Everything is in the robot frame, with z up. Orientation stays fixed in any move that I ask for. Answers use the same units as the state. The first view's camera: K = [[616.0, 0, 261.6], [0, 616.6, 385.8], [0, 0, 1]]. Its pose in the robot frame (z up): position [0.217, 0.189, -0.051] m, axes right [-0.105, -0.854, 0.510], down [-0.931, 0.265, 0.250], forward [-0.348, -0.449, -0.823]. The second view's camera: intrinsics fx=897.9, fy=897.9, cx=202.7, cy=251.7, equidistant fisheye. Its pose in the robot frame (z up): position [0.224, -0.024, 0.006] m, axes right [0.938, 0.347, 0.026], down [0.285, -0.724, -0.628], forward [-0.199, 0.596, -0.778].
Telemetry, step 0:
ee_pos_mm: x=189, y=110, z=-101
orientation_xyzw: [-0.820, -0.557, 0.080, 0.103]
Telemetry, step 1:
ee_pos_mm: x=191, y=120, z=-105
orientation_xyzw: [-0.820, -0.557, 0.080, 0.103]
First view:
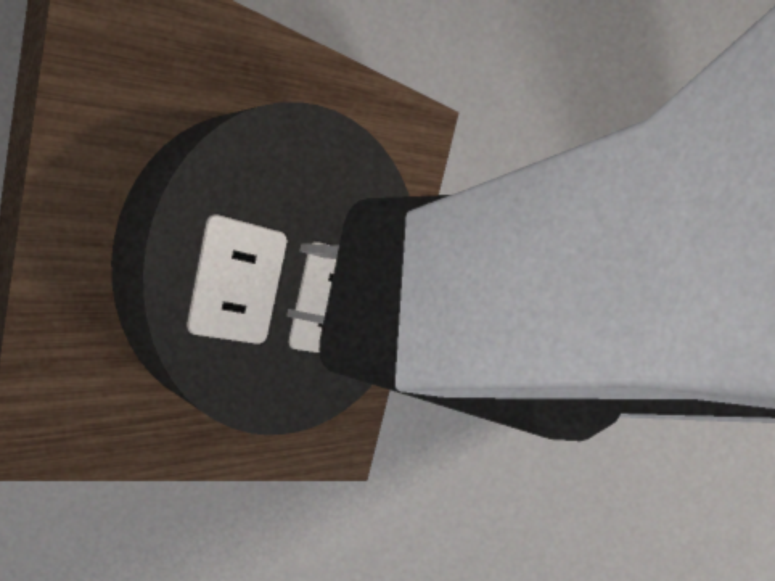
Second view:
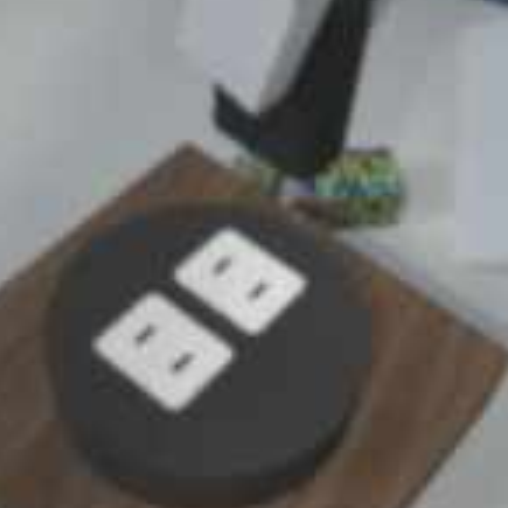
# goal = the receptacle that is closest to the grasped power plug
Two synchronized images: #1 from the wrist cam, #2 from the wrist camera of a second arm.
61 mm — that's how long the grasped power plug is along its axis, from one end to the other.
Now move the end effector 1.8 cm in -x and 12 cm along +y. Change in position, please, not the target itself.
x=-18, y=120, z=0
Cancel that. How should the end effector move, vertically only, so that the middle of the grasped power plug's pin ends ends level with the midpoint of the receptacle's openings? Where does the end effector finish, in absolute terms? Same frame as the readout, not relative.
x=191, y=120, z=-140
